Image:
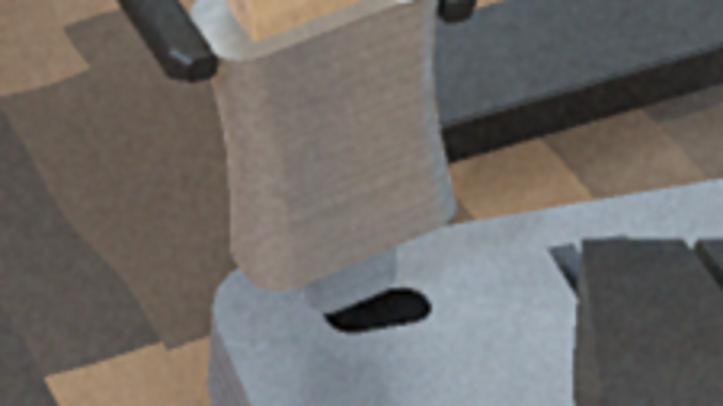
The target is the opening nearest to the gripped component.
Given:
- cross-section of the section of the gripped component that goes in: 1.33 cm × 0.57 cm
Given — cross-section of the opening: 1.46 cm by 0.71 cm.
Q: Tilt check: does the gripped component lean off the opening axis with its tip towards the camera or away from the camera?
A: Away
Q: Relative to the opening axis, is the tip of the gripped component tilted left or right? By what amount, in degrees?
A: Right, 10 degrees
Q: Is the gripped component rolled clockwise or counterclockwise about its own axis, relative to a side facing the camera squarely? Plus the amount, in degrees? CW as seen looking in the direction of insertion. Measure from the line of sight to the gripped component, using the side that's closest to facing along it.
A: Counterclockwise, 21 degrees
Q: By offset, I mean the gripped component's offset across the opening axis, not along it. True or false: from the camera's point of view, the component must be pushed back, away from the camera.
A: True
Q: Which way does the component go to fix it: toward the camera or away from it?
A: Away from the camera, 3.6 mm.
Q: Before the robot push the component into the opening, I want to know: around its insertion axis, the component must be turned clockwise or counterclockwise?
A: Clockwise
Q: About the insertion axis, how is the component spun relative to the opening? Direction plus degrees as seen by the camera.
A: CCW 6°
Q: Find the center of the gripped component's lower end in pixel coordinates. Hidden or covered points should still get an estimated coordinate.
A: (350, 288)
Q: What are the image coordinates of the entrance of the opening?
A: (377, 310)
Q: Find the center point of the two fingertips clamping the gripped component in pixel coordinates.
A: (333, 39)
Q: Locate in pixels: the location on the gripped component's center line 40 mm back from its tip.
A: (322, 53)
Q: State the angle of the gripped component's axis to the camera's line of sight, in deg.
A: 43 degrees
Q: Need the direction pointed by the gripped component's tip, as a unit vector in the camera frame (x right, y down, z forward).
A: [0.14, 0.67, 0.73]
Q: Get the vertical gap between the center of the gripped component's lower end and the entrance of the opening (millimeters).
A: 6.4 mm
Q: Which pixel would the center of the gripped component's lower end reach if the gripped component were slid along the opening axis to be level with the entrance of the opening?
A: (345, 324)
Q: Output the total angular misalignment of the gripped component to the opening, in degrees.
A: 11 degrees
